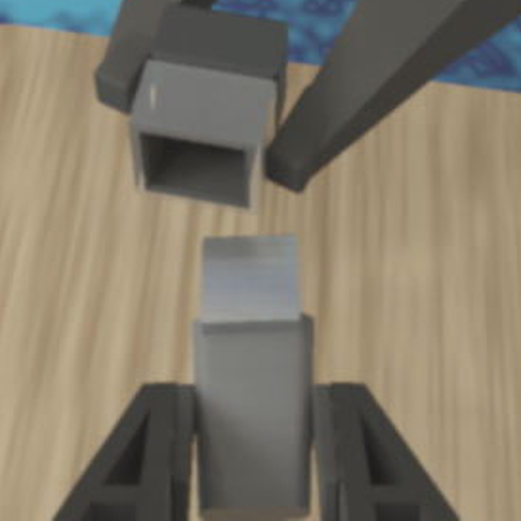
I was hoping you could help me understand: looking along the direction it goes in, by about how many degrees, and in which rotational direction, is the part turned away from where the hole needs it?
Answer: 4° counterclockwise
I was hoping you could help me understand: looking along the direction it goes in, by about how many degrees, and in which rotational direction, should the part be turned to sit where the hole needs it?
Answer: 4° clockwise
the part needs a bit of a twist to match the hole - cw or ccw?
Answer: cw
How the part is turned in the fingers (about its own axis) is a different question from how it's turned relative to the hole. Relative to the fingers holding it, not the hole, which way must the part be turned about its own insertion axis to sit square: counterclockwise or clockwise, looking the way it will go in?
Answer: Clockwise
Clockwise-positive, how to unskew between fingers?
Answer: +4°
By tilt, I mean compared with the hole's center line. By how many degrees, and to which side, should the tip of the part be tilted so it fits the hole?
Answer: 12° to the right
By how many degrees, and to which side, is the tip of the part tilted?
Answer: 12° to the left
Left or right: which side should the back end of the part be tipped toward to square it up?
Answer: Left
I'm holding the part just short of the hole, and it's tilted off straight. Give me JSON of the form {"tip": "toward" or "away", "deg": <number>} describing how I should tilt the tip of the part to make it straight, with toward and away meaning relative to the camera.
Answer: {"tip": "toward", "deg": 2}
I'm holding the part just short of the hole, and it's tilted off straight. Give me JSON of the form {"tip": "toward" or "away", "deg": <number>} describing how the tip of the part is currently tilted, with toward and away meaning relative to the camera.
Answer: {"tip": "away", "deg": 2}
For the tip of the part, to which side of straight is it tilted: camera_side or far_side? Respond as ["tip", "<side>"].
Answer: ["tip", "far_side"]
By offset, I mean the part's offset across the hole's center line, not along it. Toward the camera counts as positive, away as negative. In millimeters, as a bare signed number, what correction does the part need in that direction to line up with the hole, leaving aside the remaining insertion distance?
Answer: 8.2
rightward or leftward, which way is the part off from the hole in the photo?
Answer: rightward
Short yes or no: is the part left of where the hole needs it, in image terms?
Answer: No
